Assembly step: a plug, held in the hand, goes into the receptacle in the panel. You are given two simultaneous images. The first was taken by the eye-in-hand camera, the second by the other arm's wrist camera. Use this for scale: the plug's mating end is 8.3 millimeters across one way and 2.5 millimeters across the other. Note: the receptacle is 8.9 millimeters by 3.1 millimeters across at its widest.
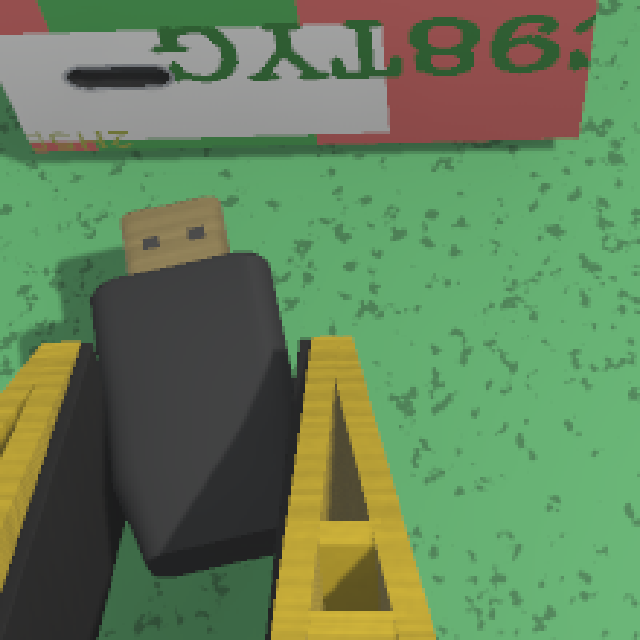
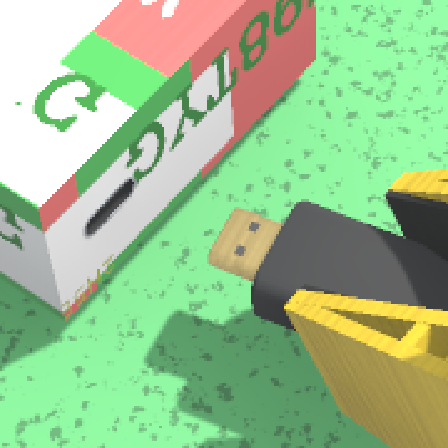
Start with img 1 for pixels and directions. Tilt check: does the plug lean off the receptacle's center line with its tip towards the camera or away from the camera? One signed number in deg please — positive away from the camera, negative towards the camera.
+2
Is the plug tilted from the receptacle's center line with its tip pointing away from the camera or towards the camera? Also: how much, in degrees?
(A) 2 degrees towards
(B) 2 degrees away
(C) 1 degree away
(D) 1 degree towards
B
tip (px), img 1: [170, 209]
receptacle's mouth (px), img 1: [118, 77]
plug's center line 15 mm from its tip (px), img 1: [197, 378]
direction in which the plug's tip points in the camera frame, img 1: [-0.21, -0.84, 0.51]
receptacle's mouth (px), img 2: [109, 207]
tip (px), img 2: [222, 235]
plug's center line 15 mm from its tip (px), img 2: [338, 280]
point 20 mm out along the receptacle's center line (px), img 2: [243, 292]
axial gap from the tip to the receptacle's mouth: 13 mm
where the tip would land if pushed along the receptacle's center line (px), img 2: [139, 182]
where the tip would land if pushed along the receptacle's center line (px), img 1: [181, 81]
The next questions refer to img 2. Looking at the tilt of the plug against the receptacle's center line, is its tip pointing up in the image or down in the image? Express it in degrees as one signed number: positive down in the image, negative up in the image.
+11
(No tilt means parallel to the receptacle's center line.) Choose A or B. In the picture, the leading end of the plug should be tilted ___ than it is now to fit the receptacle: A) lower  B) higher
B
